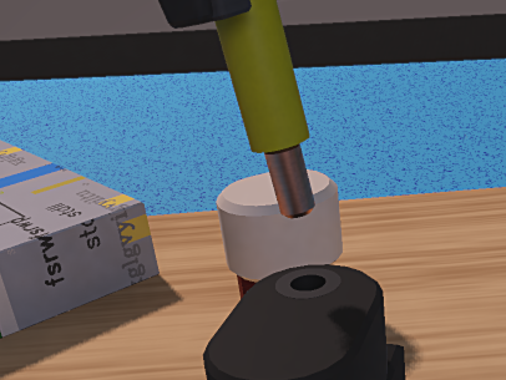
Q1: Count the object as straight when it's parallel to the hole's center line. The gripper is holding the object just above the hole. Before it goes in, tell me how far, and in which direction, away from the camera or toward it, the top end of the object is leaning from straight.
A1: 5.1 degrees, away from the camera
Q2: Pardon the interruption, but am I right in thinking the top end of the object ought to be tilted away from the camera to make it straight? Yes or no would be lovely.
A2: No
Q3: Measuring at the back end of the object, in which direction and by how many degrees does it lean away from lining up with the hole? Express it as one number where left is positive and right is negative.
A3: +7.9°
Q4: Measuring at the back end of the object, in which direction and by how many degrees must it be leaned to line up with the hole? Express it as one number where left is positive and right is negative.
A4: -7.9°
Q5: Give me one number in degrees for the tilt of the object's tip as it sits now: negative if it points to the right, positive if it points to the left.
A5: -7.9°
